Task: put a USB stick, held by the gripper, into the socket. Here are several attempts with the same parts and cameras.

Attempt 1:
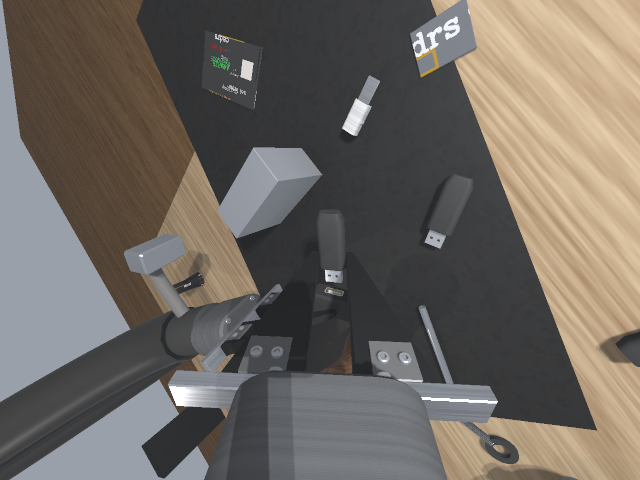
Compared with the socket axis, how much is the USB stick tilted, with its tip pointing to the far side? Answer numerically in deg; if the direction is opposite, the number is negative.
1
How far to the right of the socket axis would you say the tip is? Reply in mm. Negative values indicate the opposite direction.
0
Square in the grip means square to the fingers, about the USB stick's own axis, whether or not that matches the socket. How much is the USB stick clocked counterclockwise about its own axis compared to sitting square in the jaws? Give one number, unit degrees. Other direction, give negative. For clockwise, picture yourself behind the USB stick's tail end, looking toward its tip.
-14
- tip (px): x=334, y=280
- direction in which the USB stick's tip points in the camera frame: [0.08, 0.90, 0.43]
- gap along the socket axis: 10 mm

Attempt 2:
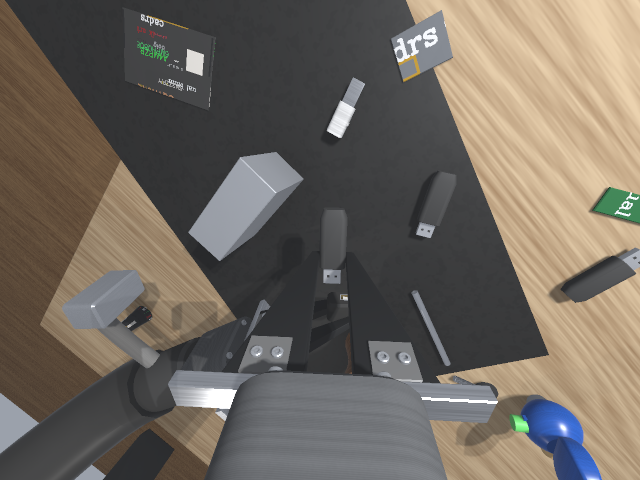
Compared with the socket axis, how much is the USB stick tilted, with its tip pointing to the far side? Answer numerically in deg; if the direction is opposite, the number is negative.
-9
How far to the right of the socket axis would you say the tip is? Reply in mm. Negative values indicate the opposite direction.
-13
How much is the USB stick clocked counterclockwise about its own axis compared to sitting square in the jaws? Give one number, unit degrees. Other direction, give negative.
0
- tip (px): x=331, y=282
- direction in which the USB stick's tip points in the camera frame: [-0.02, 0.95, 0.30]
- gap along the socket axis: 14 mm

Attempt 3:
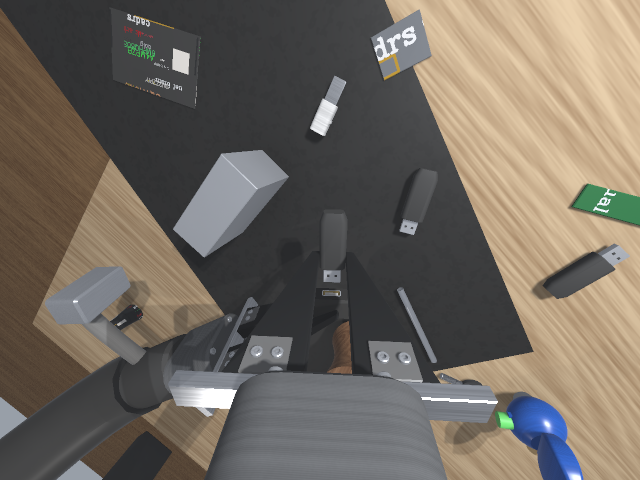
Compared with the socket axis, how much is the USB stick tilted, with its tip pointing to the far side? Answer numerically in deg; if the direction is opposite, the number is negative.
0
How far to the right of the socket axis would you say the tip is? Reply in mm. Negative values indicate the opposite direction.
0
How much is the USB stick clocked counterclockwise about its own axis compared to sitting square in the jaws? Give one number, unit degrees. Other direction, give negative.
0
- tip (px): x=331, y=280
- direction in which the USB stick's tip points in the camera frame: [-0.01, 0.90, 0.44]
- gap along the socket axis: 11 mm

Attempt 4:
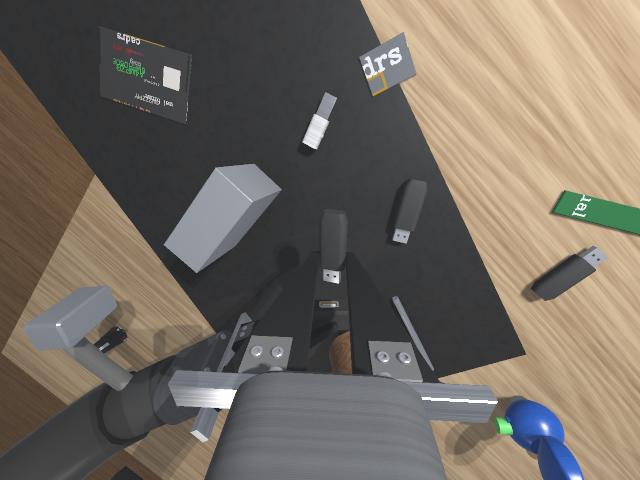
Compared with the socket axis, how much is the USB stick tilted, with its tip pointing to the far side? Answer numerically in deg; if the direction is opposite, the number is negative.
3
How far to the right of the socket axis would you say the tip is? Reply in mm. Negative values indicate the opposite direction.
2
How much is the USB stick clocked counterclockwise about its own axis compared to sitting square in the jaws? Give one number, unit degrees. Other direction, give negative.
-16
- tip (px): x=331, y=280
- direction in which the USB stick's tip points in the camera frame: [-0.01, 0.90, 0.44]
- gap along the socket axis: 18 mm

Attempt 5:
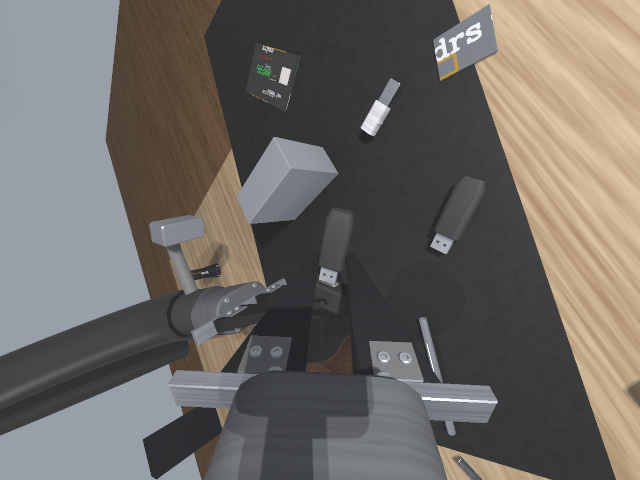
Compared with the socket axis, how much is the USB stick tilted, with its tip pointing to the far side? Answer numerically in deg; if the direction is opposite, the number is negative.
2
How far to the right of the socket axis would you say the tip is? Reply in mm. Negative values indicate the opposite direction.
-1
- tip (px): x=327, y=280
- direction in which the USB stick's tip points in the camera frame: [-0.17, 0.91, 0.37]
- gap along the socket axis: 2 mm

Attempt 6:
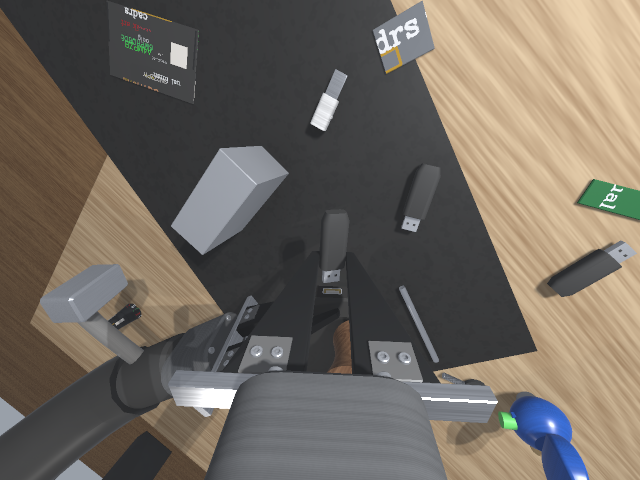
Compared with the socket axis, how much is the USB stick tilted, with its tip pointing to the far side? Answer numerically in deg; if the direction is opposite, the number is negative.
0
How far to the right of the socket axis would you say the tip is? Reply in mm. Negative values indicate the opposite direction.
-2
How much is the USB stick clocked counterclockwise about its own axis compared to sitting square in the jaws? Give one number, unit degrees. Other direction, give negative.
20
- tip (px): x=330, y=280
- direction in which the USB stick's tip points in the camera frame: [-0.05, 0.90, 0.44]
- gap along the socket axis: 8 mm
